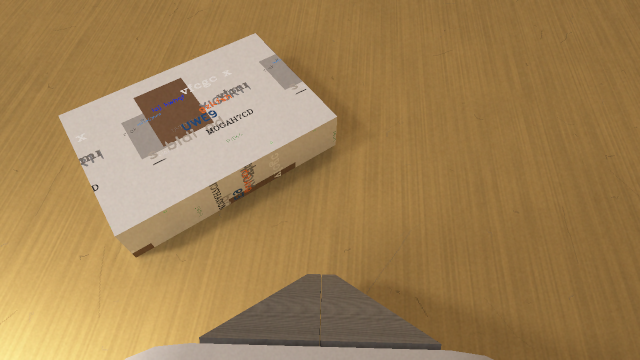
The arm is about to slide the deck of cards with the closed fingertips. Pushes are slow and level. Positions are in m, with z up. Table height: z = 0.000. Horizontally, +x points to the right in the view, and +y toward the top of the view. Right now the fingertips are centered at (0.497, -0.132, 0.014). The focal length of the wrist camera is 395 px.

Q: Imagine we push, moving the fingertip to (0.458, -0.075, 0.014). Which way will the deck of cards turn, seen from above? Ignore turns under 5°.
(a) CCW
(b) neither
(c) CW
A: b

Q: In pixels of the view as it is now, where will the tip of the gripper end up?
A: (224, 153)

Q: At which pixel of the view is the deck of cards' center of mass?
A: (203, 130)

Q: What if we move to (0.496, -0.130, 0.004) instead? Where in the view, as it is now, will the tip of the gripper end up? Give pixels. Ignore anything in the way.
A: (319, 296)
